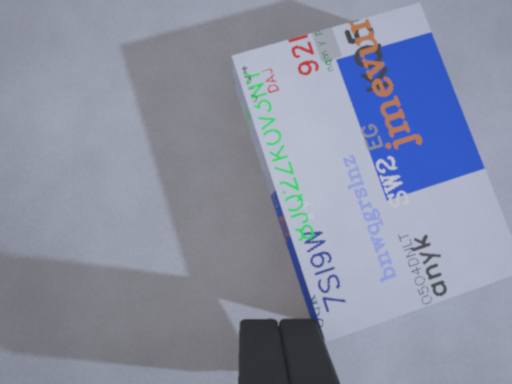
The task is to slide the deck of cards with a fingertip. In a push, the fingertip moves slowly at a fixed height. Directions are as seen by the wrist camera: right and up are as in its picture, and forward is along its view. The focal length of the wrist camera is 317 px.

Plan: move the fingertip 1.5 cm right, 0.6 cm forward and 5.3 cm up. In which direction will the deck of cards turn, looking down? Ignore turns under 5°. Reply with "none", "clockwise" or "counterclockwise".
none
